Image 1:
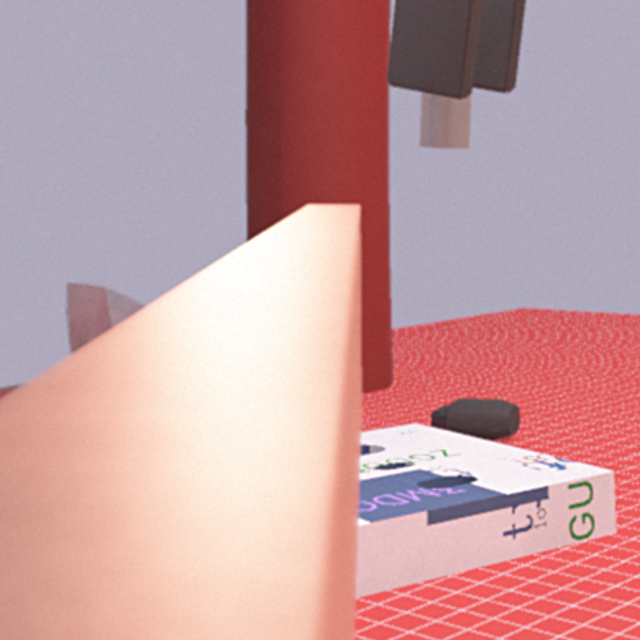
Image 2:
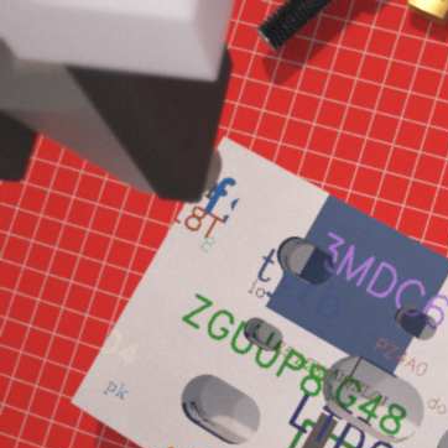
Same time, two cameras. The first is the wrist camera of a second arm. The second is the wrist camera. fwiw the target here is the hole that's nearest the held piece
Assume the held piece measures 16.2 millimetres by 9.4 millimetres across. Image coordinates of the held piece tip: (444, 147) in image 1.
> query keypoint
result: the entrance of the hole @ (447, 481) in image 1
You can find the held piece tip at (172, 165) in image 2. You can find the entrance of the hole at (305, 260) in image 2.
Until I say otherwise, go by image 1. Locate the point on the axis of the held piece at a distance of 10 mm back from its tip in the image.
(446, 108)

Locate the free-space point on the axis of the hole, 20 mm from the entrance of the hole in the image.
(444, 400)

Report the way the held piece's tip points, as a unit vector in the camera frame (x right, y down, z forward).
[-0.04, 1.00, -0.08]

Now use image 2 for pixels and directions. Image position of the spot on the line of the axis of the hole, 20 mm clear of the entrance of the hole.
(284, 248)

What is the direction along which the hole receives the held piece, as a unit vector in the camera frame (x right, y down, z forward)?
[0.12, 0.10, 0.99]

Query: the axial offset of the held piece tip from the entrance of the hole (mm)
82.7 mm

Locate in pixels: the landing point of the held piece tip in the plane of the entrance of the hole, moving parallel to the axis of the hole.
(304, 251)

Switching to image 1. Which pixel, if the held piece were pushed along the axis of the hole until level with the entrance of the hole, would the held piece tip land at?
(457, 482)

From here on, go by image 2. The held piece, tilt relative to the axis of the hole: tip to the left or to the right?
right

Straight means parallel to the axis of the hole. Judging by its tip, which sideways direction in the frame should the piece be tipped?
Left

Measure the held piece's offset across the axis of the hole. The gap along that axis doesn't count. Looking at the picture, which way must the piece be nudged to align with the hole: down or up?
Down

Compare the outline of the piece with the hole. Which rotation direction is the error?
Counterclockwise

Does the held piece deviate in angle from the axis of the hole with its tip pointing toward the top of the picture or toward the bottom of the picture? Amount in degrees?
down, 3.3 degrees

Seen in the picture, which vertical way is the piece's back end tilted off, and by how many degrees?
Up, 3.3°

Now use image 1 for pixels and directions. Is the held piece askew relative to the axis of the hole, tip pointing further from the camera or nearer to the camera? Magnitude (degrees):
nearer, 1.0 degrees
